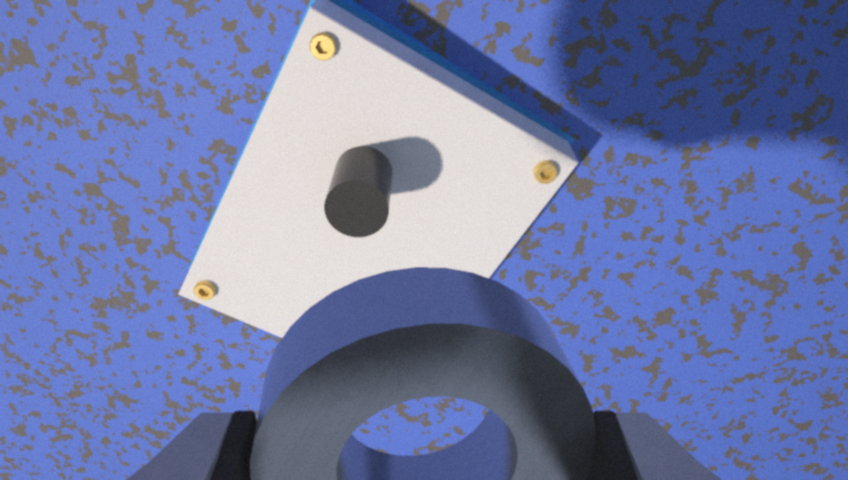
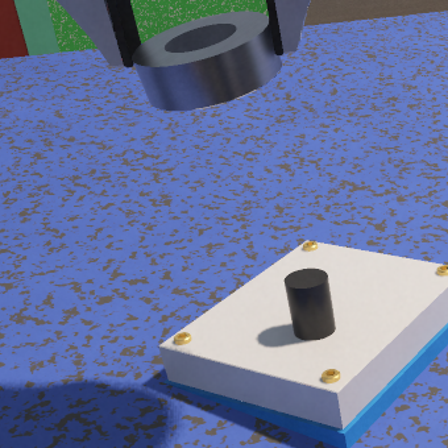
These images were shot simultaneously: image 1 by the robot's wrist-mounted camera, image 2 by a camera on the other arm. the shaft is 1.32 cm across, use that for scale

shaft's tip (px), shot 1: (356, 209)
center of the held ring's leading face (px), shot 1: (416, 397)
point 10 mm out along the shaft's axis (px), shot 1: (351, 235)
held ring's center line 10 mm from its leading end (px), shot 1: (427, 464)
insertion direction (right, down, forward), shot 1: [0.00, -0.52, 0.85]
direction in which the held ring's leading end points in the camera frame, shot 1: [-0.12, -0.44, 0.89]
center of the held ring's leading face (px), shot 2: (215, 81)
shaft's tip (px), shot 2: (306, 278)
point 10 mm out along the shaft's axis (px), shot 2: (300, 246)
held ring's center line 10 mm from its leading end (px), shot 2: (201, 39)
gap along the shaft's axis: 58.3 mm
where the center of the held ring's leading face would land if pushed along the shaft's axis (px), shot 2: (260, 293)
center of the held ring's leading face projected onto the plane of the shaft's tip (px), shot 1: (419, 177)
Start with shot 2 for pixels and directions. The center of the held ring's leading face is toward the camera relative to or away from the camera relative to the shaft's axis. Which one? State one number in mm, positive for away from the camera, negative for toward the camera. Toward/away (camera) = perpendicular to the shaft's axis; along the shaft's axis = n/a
-4.8
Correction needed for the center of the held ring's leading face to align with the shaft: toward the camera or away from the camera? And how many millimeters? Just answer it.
away, 4.8 mm
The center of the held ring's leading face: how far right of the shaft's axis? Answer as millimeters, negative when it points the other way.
-14.0
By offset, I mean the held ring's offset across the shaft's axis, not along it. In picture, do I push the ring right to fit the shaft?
Yes
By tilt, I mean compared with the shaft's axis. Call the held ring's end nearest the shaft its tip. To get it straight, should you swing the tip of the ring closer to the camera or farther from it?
closer
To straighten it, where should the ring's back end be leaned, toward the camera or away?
It should be leaned away from the camera.
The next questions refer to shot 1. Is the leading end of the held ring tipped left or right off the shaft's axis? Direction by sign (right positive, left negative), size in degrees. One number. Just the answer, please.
-6
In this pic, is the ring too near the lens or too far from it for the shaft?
Too near
